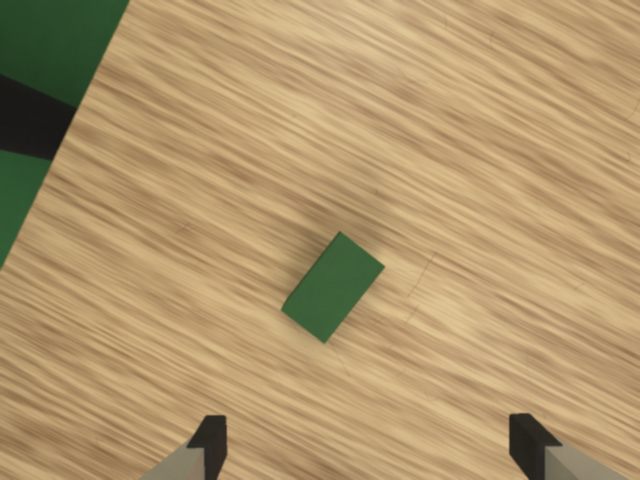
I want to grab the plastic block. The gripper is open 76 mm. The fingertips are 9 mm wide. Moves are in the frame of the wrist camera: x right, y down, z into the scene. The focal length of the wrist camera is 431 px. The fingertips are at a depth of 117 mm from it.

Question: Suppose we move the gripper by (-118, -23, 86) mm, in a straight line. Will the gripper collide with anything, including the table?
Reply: No

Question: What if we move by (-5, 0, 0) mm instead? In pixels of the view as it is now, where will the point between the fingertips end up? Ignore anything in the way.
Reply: (348, 434)
